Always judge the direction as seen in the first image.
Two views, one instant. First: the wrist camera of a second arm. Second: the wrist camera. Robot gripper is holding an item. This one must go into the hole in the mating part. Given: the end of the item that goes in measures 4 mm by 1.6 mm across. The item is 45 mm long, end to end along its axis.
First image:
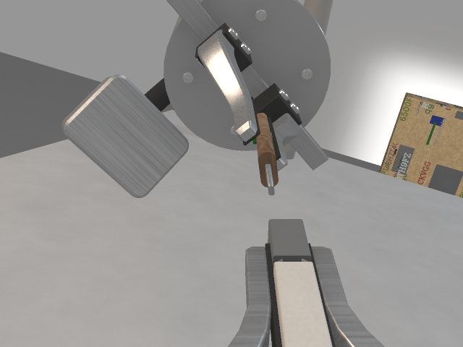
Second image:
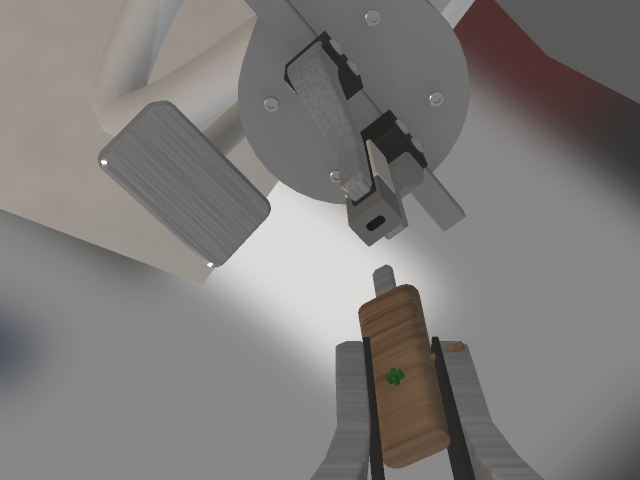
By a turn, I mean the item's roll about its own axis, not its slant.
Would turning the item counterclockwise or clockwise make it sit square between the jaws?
Counterclockwise
